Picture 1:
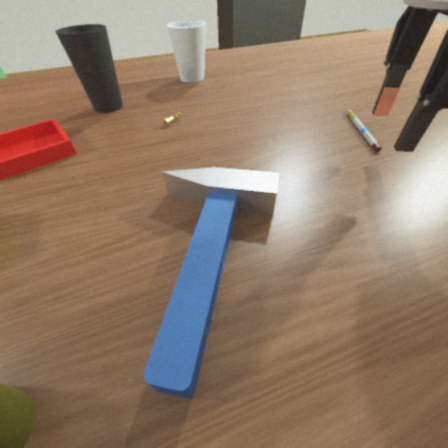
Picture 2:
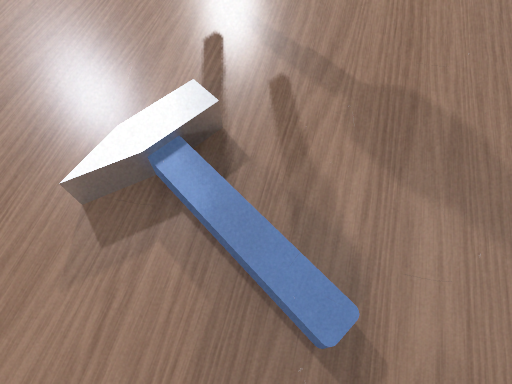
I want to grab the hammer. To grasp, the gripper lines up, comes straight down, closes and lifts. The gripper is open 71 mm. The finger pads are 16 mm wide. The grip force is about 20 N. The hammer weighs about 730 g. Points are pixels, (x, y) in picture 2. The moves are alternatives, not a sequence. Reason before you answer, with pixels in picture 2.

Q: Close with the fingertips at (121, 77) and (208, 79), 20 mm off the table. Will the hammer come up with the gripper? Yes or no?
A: Way in: clear.
Between the pads: nothing. They close 4 mm to the side of it.
Answer: No

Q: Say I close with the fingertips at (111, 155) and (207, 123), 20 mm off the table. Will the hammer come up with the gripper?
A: Way in: a finger hits the hammer at (204, 110).
Answer: No.
